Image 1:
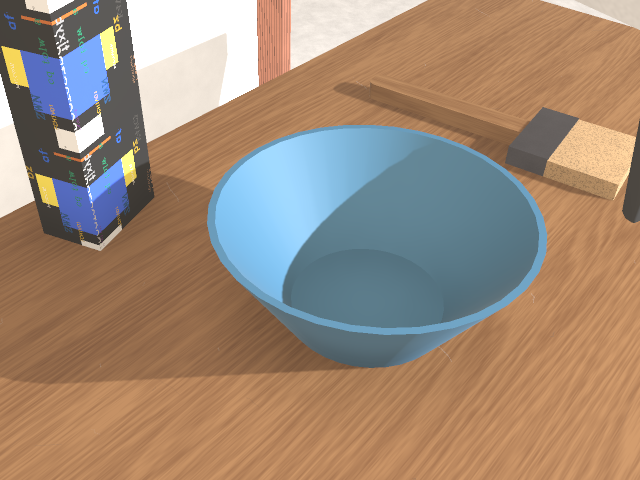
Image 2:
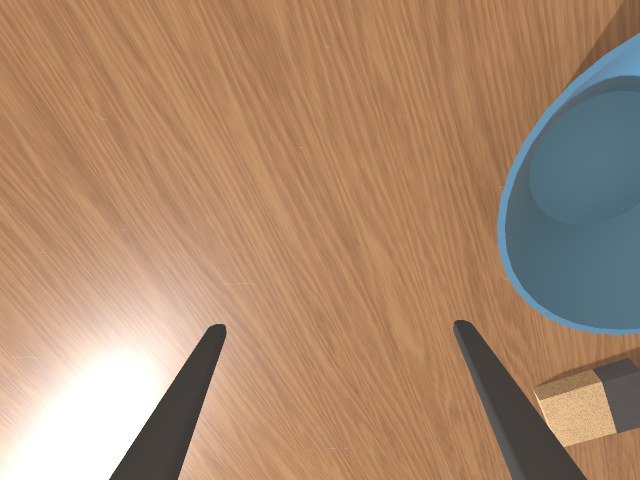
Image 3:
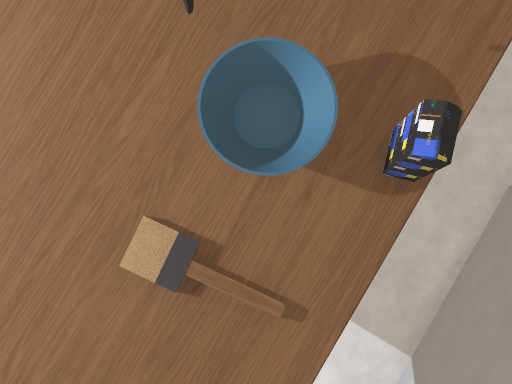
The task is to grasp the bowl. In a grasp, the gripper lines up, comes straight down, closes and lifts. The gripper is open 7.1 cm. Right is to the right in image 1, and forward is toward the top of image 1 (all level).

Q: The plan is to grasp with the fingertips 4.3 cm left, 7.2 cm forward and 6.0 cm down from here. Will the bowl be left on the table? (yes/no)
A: yes
